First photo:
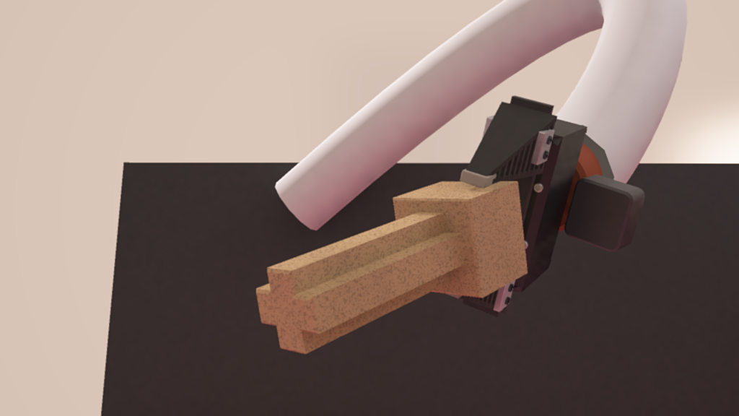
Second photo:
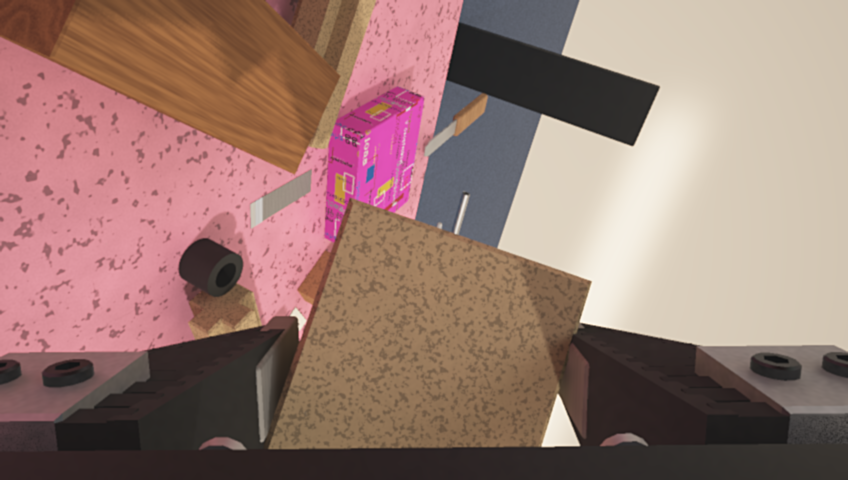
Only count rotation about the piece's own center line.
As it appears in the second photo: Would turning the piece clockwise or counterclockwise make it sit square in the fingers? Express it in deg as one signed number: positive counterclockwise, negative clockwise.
19
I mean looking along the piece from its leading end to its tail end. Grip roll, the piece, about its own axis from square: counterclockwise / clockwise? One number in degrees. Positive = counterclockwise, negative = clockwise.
19
